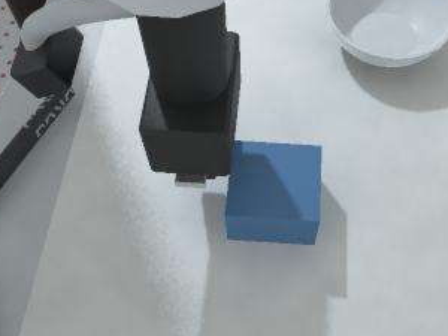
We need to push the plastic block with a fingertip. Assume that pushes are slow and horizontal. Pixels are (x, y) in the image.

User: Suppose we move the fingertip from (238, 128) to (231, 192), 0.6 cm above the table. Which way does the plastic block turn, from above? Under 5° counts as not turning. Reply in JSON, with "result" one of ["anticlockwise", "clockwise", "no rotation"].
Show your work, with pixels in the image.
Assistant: In the image, it goes mostly down.
The center of mass is at (274, 193). Projected to the push's height, it's at (273, 202).
The push's line passes left of the center of mass.
Pushing down, left of the center of mass, turns it counterclockwise.
Answer: {"result": "anticlockwise"}
